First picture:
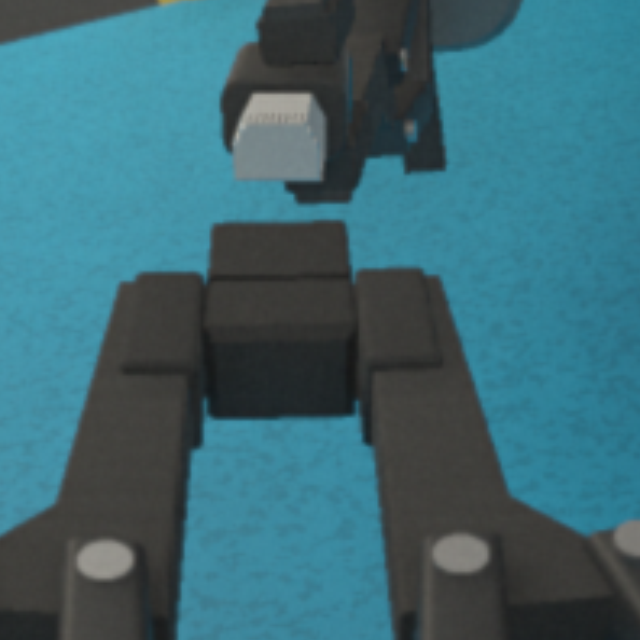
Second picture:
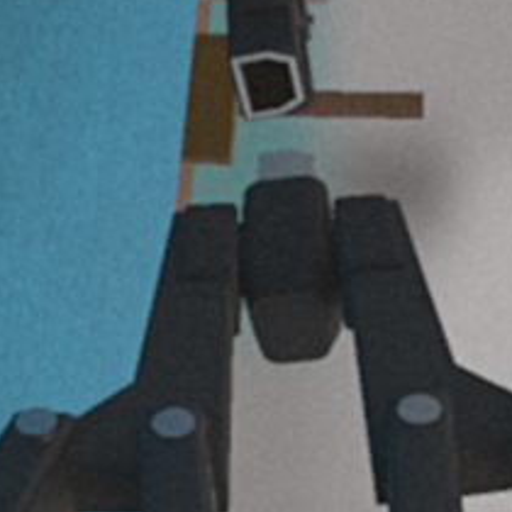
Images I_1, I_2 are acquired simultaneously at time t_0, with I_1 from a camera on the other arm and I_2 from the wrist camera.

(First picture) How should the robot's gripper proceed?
Swing the grasped object's rear end 6 deg left and 3 deg toward the camera, pivoting on its tip. Move the grasped object 2.4 mm away from the camera. Then slide it straight in.
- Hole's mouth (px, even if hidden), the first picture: (279, 265)
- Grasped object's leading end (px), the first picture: (275, 152)
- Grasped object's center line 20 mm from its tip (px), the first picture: (288, 101)
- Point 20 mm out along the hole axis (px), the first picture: (278, 189)
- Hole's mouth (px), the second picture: (269, 84)
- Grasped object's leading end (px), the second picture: (291, 177)
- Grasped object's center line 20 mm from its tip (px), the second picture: (291, 256)
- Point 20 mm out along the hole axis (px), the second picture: (275, 153)
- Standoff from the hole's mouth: 26.7 mm
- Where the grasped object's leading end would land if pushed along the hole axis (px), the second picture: (281, 83)
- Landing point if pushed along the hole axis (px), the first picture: (276, 249)
